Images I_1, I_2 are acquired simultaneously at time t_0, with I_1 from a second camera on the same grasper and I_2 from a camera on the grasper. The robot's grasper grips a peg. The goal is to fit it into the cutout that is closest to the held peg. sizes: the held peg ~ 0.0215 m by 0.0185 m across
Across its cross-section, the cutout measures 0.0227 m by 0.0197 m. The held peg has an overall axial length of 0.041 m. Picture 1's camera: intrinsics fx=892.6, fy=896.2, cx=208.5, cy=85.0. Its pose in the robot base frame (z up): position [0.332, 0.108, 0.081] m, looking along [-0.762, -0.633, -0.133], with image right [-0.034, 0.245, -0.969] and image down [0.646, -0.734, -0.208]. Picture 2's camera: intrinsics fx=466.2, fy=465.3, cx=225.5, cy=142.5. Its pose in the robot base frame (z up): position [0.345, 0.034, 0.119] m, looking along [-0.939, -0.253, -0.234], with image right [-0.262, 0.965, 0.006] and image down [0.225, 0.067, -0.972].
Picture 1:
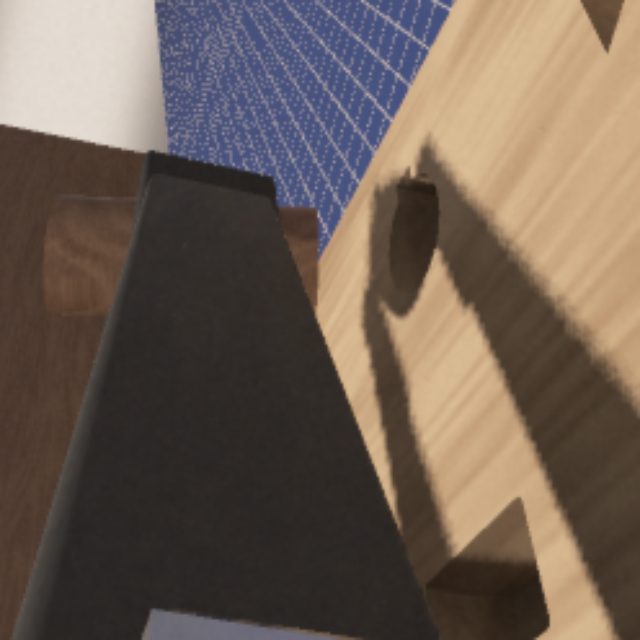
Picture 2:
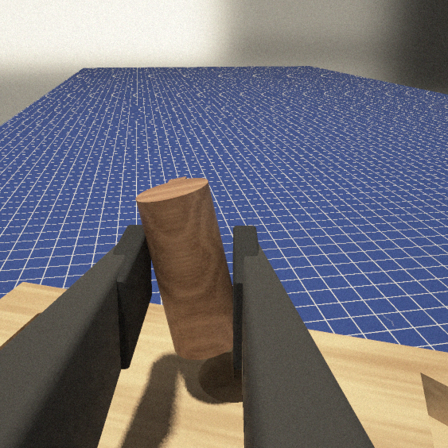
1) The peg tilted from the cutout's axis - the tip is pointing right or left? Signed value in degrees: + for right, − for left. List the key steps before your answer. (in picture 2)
Tip at [208, 337]
30 mm back along its center line: [182, 230]
If it were straight, that would be at [208, 231]
The difference has a component of 26.5 px left
At about 3.99 px/mm, that's 26.5 / 3.99 = 6.6 mm
Its back end leans asin(6.6 / 30) = 13° that way, so its tip points right
Answer: +13

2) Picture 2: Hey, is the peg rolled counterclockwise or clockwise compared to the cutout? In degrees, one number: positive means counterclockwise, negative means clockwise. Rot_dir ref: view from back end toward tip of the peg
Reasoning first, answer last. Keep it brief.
Across its tip, its midline runs from [174, 343] to [242, 330]
Matched to the cutout, that would run from [176, 338] to [241, 335]
So it's rolled about 15° counterclockwise
Answer: +15

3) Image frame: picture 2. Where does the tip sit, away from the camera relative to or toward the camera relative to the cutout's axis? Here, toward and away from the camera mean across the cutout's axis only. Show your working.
Picture 2: tip at [208, 337], cutout at [233, 375]
Picture 1: tip at [313, 266], cutout at [412, 233]
Let g be the gap along the axis, d the offset away from picture 2's camera, and s the offset to the right in picture 2
s ≈ -6.8 mm
In picture 2 it looks 8.9 mm out along the axis: 0.76 g + 0.64 d + 0.02 s = 8.9
In picture 1 it looks 8.0 mm across the axis (down is positive): -0.51 d - 0.86 s = 8.0
Solving: g = 15.4 mm, d = -4.2 mm
Answer: toward

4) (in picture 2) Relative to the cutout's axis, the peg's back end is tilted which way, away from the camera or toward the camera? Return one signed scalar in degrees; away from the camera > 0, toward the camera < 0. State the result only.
+5

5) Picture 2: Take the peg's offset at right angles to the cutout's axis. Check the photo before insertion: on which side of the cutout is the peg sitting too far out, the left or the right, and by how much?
The left, 6.8 mm

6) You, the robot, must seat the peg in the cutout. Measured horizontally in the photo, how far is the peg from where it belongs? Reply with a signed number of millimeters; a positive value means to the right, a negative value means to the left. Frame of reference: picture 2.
-6.8 mm
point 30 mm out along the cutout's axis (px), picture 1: [233, 197]
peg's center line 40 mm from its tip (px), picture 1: [62, 253]
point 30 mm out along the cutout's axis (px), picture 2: [234, 278]
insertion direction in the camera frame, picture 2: [-0.01, 0.97, 0.23]
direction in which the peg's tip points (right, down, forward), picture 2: [0.22, 0.96, 0.15]
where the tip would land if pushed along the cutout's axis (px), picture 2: [208, 386]
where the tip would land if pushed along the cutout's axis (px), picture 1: [404, 283]
